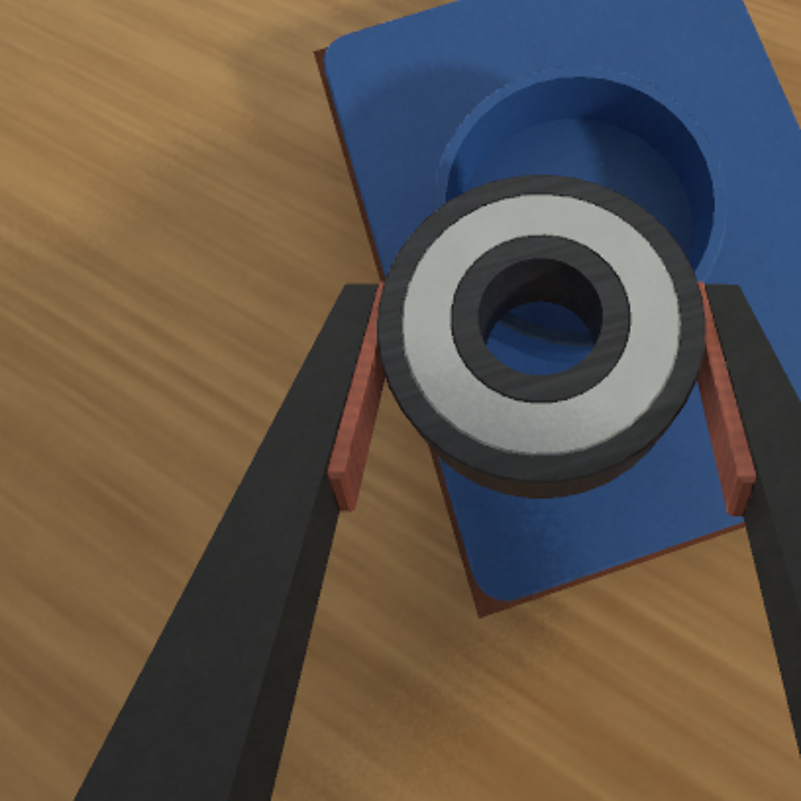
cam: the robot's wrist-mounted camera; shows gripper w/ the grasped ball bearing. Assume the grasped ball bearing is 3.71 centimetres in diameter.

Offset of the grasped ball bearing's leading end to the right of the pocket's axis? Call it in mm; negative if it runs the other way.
-5.7
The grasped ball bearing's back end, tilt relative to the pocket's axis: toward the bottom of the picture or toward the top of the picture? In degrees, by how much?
Up, 10 degrees
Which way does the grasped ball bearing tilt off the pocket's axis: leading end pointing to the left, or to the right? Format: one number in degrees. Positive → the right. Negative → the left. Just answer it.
0
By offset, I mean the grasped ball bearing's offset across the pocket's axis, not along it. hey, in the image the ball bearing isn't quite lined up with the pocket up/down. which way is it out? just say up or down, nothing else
down
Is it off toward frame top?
No
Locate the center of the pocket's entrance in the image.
(579, 199)
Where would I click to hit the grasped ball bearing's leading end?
(540, 351)
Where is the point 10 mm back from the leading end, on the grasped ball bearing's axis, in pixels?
(540, 325)
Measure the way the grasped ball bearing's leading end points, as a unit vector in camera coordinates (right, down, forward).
[0.03, 0.38, 0.92]
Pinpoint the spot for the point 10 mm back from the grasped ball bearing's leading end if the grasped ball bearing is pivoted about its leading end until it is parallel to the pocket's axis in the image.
(540, 340)
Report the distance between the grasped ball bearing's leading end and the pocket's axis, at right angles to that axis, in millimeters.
22.9 mm
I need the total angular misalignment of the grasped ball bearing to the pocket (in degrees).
10 degrees
